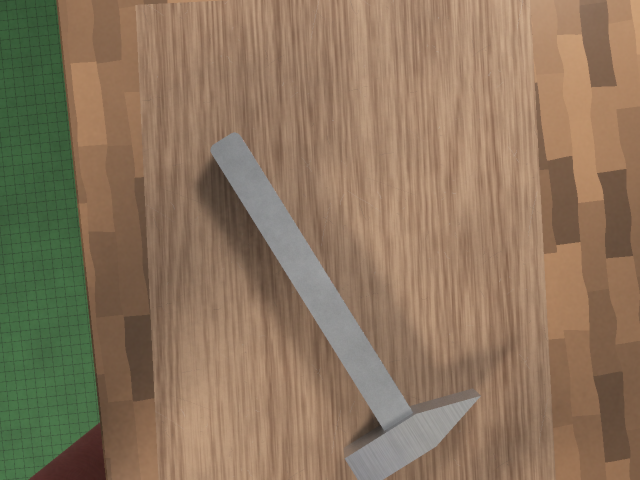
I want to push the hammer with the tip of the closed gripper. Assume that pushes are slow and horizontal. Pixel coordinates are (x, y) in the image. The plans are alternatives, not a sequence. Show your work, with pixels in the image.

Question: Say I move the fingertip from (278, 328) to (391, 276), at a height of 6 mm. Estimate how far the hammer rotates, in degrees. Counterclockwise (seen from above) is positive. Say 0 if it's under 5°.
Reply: Center of mass: (391, 417)
Looking along the push, its line passes 90 mm left of the center of mass.
Pushing on the left turns it clockwise.
Answer: -39

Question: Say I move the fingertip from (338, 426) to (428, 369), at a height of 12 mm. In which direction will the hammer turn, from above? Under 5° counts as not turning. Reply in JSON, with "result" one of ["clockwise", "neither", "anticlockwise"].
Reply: Center of mass: (391, 417)
Looking along the push, its line passes 14 mm left of the center of mass.
Pushing on the left turns it clockwise.
Answer: {"result": "clockwise"}

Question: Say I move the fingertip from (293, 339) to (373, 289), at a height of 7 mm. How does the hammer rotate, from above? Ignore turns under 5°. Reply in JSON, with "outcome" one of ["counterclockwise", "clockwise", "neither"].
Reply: Center of mass: (391, 417)
Looking along the push, its line passes 83 mm left of the center of mass.
Pushing on the left turns it clockwise.
Answer: {"outcome": "clockwise"}

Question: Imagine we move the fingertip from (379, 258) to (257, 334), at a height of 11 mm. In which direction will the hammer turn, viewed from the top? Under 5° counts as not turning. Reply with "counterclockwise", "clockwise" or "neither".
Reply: Center of mass: (391, 417)
Looking along the push, its line passes 100 mm right of the center of mass.
Pushing on the right turns it counterclockwise.
Answer: counterclockwise

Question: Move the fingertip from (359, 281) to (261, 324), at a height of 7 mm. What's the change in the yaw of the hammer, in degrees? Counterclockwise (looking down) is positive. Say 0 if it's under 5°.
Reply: Center of mass: (391, 417)
Looking along the push, its line passes 97 mm right of the center of mass.
Pushing on the right turns it counterclockwise.
Answer: 33
